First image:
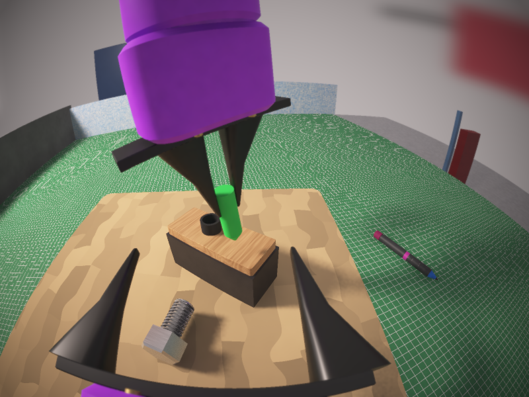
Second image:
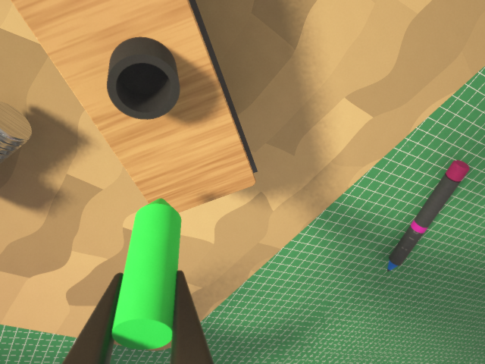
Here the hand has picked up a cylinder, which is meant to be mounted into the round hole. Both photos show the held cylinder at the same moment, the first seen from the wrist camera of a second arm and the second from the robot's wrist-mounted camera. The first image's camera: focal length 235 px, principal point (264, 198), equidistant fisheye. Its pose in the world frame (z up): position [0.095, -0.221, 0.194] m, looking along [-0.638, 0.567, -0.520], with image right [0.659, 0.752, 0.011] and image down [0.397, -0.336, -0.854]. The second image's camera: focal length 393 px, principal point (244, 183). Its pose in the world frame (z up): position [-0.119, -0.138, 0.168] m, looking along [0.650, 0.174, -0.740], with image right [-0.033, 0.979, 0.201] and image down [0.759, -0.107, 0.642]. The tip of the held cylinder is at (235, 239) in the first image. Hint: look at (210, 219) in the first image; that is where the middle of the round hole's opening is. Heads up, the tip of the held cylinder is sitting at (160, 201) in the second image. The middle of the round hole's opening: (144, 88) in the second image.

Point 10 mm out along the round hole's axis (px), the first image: (208, 210)
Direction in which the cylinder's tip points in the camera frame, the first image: [0.09, 0.80, 0.59]
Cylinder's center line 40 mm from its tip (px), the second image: (146, 306)
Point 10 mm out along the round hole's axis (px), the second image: (144, 106)
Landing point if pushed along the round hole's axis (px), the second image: (160, 196)
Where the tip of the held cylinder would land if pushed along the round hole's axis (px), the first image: (235, 241)
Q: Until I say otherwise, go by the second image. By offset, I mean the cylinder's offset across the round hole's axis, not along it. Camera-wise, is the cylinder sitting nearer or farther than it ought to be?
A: farther
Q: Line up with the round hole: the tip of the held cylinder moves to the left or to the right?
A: Left
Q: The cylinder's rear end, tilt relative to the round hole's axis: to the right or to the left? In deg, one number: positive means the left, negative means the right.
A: 8
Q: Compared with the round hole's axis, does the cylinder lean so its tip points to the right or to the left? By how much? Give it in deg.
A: Right, 8°
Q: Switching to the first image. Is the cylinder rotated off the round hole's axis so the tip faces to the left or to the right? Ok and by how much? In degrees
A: Right, 7°
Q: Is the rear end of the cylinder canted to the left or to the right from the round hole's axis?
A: Left
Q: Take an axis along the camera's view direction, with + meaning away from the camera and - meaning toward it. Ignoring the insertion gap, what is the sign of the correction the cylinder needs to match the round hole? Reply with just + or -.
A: +
